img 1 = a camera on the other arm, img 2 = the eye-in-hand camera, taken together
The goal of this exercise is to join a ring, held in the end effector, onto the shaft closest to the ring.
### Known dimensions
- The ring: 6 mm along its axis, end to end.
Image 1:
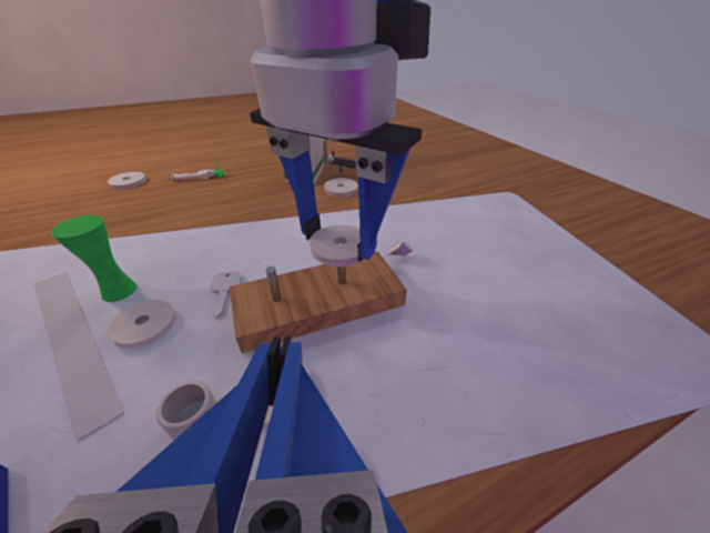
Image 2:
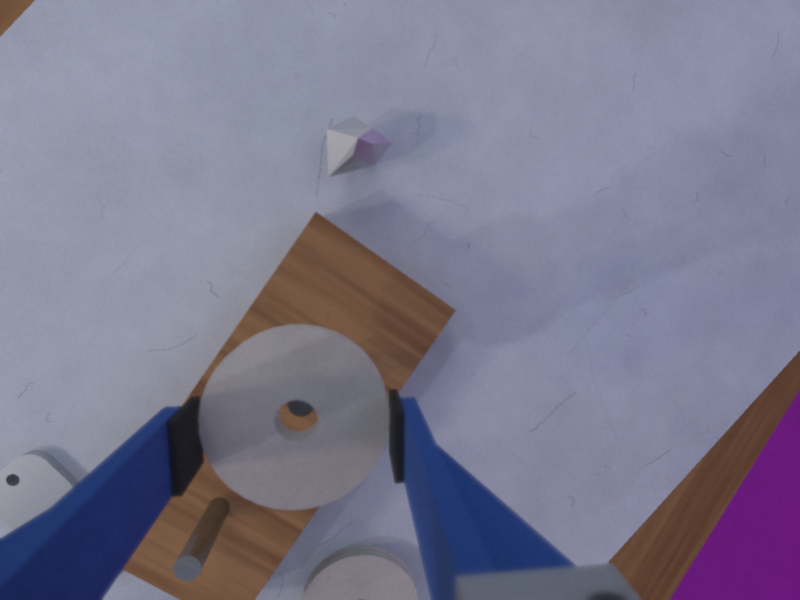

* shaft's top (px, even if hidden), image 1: [340, 253]
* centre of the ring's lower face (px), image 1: [340, 247]
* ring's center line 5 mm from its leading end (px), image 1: [340, 242]
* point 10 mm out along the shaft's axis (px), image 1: [340, 241]
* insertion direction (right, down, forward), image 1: [0.00, 0.77, 0.63]
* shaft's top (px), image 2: [301, 403]
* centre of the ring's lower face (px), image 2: [299, 411]
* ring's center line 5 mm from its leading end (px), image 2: [296, 419]
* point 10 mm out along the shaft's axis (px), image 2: [296, 417]
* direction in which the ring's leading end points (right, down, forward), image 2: [-0.12, -0.10, 0.99]
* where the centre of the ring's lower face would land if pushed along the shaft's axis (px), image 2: [301, 405]
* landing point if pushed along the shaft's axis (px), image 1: [340, 253]
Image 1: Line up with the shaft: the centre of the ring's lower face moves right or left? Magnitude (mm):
0 mm
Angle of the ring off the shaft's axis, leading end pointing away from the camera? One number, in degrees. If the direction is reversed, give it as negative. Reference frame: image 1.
0.4
